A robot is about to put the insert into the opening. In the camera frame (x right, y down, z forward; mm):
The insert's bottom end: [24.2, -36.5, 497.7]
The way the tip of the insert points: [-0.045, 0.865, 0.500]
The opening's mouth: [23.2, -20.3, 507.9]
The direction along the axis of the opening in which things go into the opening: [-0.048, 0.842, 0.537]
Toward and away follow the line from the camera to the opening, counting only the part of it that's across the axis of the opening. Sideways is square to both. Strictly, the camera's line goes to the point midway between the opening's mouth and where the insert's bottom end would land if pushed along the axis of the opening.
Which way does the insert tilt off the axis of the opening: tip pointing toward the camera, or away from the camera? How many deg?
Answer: 3° toward

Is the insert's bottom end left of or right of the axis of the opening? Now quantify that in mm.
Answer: 0.1 mm right

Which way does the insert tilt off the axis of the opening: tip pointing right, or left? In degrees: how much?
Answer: 0°
